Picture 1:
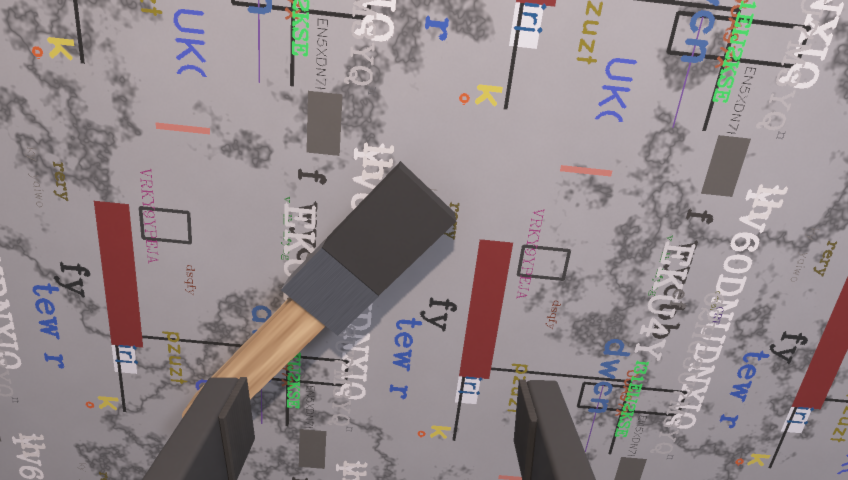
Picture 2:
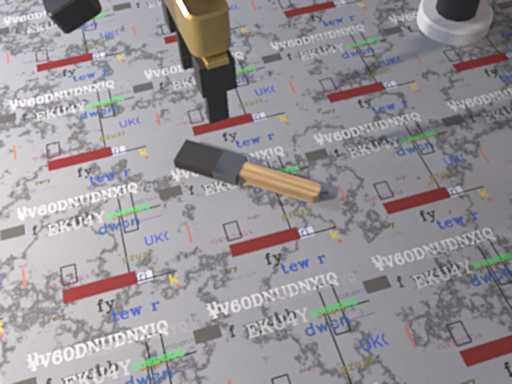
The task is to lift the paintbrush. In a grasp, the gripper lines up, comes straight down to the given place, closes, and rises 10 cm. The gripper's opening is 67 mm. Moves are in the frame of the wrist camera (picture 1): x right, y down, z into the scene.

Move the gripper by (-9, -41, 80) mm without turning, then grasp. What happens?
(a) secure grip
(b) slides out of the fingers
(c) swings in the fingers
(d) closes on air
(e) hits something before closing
a

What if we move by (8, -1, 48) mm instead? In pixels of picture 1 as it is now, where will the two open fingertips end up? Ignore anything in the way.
(320, 359) and (512, 360)

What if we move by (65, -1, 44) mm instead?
(485, 362) and (683, 364)

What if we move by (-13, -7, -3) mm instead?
(197, 381) and (466, 383)

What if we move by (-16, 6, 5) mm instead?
(195, 424) and (450, 426)

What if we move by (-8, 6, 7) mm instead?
(231, 422) and (482, 424)

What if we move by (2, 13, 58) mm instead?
(311, 391) and (493, 393)
